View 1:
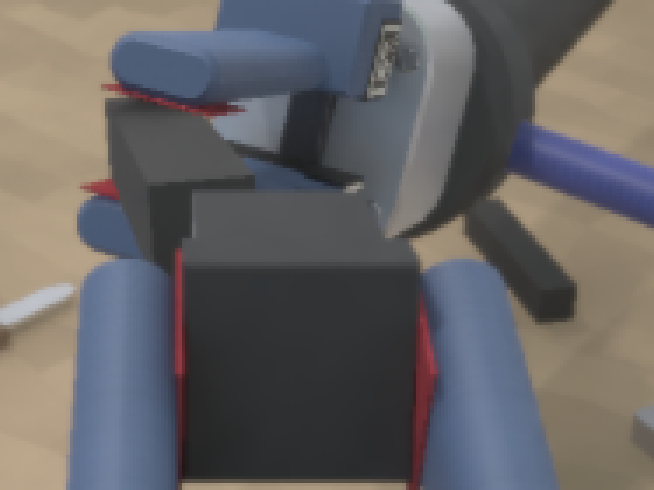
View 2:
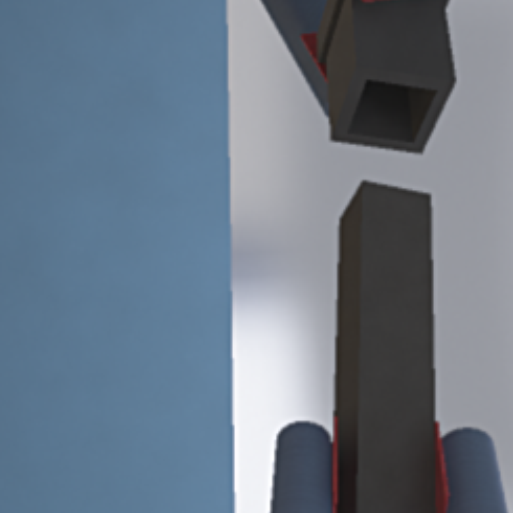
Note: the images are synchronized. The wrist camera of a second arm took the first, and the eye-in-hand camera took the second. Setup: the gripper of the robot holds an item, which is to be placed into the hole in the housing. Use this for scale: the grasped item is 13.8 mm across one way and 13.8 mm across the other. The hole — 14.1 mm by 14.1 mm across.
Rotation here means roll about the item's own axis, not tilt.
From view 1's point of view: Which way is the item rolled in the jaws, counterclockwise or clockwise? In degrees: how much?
Counterclockwise, 16°
